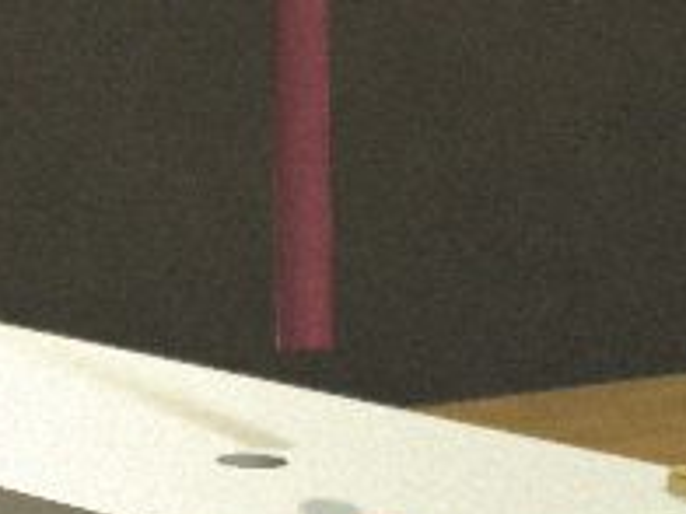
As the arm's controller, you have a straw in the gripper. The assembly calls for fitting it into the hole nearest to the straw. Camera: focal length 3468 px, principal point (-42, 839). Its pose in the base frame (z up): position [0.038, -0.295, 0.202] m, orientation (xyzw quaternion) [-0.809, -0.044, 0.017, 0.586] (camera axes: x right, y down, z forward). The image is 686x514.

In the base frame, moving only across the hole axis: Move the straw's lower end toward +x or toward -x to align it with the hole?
-x
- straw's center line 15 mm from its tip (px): (301, 156)
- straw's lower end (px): (303, 348)
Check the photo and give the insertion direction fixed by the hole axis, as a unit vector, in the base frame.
[0.00, 0.00, -1.00]
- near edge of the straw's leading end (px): (303, 348)
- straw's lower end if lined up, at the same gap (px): (257, 353)
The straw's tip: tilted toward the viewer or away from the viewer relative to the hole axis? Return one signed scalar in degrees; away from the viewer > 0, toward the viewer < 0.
-10
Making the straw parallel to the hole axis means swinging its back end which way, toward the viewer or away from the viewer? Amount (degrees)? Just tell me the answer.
10° toward
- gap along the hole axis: 9 mm
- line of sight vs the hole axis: 78°
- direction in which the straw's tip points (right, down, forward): [0.03, 0.99, 0.14]
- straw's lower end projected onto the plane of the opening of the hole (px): (297, 455)
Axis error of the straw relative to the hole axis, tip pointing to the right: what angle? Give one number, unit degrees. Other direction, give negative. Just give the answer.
4
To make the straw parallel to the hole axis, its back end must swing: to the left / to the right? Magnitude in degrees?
4° right
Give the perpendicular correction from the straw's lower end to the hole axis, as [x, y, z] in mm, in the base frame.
[-3.7, -2.9, 0.0]
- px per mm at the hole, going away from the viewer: 2.6
